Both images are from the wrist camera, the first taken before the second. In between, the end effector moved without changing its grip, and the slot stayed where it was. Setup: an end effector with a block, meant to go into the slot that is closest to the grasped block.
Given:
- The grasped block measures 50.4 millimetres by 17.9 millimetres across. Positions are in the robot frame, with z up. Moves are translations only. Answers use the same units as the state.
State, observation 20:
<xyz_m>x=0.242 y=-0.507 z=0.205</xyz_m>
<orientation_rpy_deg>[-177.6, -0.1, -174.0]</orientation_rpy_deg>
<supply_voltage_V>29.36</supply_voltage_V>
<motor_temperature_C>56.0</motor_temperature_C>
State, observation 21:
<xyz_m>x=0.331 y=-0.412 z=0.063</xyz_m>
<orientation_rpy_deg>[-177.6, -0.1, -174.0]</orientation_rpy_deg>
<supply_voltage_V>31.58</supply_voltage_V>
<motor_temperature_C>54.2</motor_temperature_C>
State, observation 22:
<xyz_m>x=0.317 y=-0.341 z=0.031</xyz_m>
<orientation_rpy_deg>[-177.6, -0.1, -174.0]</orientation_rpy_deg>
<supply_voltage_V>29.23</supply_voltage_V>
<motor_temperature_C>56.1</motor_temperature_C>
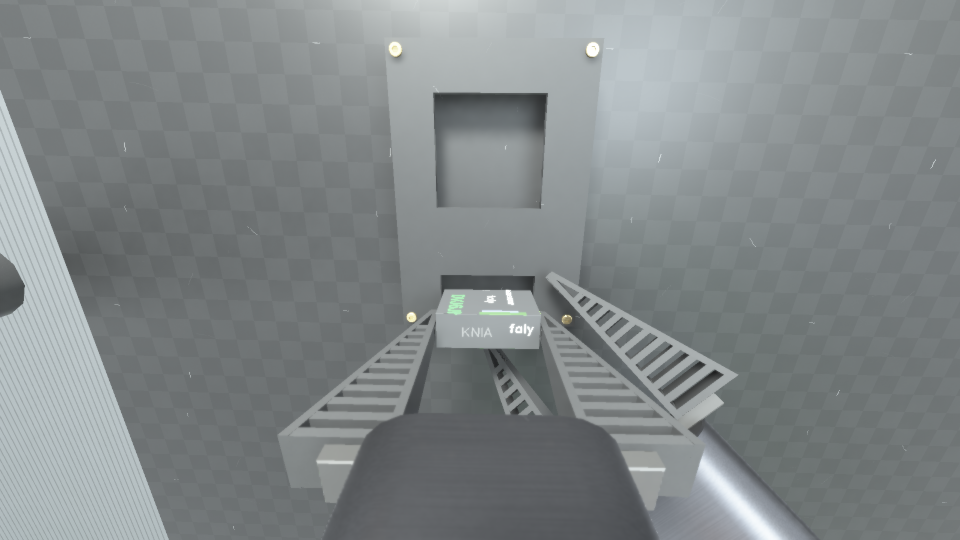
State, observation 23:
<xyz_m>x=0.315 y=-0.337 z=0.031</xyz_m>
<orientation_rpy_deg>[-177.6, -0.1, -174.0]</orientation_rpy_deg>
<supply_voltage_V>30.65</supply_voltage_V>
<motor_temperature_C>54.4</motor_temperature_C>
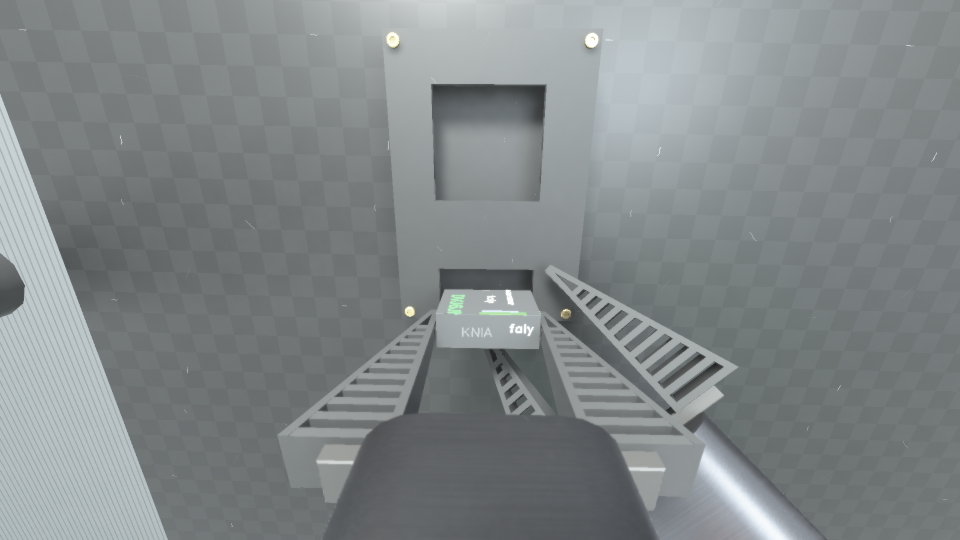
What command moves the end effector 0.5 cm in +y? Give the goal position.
x=0.315 y=-0.332 z=0.031
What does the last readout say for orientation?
[-177.6, -0.1, -174.0]
